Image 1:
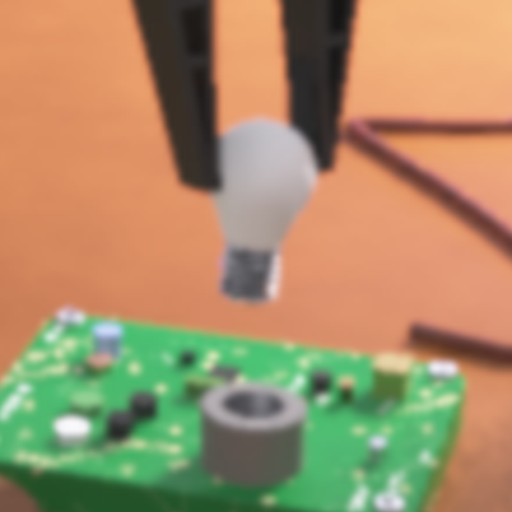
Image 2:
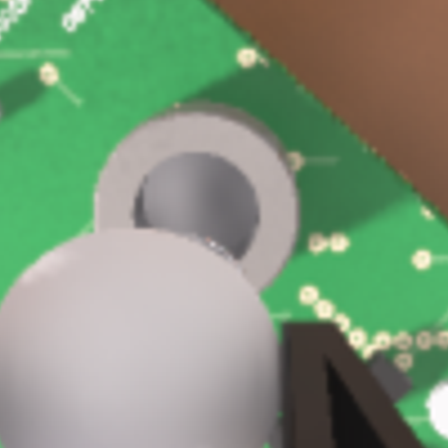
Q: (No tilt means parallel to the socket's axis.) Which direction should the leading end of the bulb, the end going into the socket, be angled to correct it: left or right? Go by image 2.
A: left
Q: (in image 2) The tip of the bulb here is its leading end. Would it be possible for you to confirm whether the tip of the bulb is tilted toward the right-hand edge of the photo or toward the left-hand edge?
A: It is tilted toward the right-hand edge.
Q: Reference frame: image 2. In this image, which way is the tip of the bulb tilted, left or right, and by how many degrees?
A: Right, 6 degrees
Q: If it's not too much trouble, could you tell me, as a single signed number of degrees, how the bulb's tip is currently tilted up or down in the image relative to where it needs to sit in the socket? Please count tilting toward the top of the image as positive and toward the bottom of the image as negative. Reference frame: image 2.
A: +2°
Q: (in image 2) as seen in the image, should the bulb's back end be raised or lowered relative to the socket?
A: it should be raised.
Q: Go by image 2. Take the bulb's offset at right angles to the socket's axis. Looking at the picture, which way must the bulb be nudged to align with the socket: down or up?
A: Up
